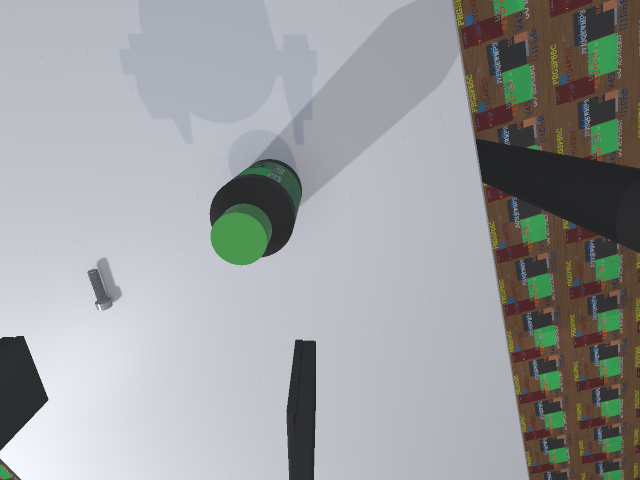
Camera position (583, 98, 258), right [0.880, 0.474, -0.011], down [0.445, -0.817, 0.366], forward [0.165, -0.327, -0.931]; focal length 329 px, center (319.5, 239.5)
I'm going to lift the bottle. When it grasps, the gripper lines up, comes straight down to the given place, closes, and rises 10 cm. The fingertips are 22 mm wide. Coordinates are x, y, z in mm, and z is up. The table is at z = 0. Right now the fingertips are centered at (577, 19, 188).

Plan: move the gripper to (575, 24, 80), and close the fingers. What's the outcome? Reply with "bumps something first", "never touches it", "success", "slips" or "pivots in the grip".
success

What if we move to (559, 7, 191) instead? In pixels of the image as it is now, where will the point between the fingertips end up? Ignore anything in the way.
(86, 383)

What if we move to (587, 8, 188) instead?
(188, 408)

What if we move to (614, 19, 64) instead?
(307, 250)

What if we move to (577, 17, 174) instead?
(183, 343)

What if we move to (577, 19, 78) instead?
(250, 232)

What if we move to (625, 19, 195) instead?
(320, 455)

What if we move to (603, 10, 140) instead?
(266, 326)

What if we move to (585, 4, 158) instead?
(210, 346)
